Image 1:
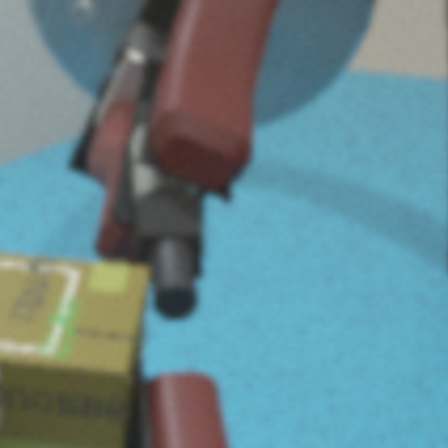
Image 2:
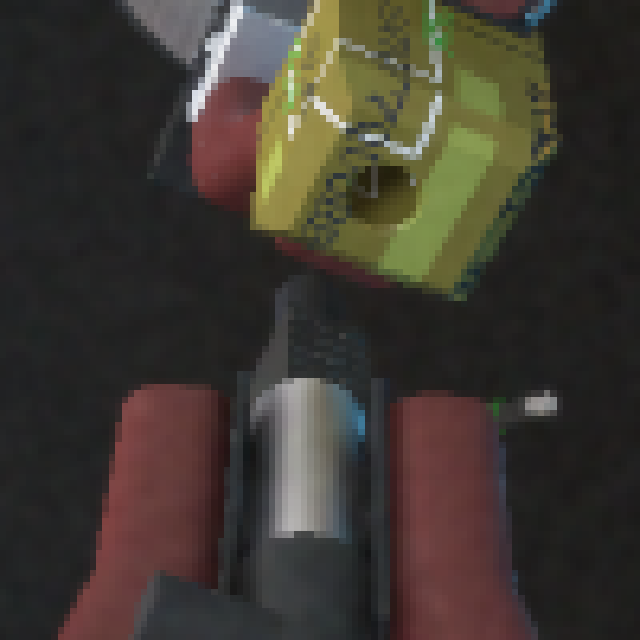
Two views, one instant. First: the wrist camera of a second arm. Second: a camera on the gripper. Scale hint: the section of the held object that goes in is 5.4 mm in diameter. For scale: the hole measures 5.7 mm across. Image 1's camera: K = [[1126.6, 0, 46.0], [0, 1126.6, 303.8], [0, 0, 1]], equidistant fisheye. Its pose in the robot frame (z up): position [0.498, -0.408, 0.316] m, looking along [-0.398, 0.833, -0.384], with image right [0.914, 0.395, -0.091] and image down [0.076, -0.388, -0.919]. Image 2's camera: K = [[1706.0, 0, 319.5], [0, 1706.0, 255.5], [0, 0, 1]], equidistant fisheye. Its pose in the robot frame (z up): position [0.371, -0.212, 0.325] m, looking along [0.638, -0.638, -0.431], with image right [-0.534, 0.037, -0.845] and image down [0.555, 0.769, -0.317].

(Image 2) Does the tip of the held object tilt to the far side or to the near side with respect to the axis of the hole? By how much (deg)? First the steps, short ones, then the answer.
If it were straight, the held object would be seen about 37° from end-on
It's seen about 28° from end-on
Its back end leans 37 - 28 = 9° to the near side, so its tip points to the far side
Answer: 9° to the far side

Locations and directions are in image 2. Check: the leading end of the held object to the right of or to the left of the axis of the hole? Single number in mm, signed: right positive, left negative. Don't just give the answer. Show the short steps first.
Tip at (308, 301), hole at (383, 199)
Gap along the axis ≈ 0.6 mm
Pushed straight in, it lands at (308, 297)
Its miss has a component of 73.8 px left
Scale that way ≈ 12.72 px/mm
Offset = 73.8 / 12.72 = 5.8 mm
Answer: -5.8

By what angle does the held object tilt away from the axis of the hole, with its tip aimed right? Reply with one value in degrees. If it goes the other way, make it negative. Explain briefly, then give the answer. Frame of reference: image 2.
Tip at (308, 301)
30 mm back along its center line: (305, 517)
If it were straight, that would be at (297, 573)
The difference has a component of 8.5 px right
At about 15.25 px/mm, that's 8.5 / 15.25 = 0.6 mm
Its back end leans asin(0.6 / 30) = 1° that way, so its tip points left
Answer: -1

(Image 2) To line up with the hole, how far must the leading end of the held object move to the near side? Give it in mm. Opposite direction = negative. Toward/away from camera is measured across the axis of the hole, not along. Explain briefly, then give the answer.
Image 2: tip at (308, 301), hole at (383, 199)
Image 1: tip at (175, 304), hole at (77, 306)
Let g be the gap along the axis, d the offset away from image 2's camera, and s the offset to the right in image 2
s ≈ -5.8 mm
In image 2 it looks 8.1 mm out along the axis: 0.55 g + 0.83 d + 0.03 s = 8.1
In image 1 it looks 3.5 mm out along the axis: 0.58 g - 0.15 d - 0.8 s = 3.5
Solving: g = 0.5 mm, d = 9.6 mm
Answer: 9.6

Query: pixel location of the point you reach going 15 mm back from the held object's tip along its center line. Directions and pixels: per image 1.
(168, 230)

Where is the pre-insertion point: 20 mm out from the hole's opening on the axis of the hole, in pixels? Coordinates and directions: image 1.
(103, 220)

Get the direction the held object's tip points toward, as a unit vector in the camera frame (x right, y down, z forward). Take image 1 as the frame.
[-0.04, 0.61, -0.79]

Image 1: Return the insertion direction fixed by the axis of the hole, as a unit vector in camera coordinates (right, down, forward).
[-0.19, 0.56, -0.81]

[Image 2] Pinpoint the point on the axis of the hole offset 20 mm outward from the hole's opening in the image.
(387, 362)

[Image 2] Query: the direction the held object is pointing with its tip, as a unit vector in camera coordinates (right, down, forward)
[0.00, -0.44, 0.90]

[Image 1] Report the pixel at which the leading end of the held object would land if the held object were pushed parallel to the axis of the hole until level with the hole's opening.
(174, 306)

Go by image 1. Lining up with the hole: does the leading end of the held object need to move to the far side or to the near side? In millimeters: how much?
3.2 mm to the far side
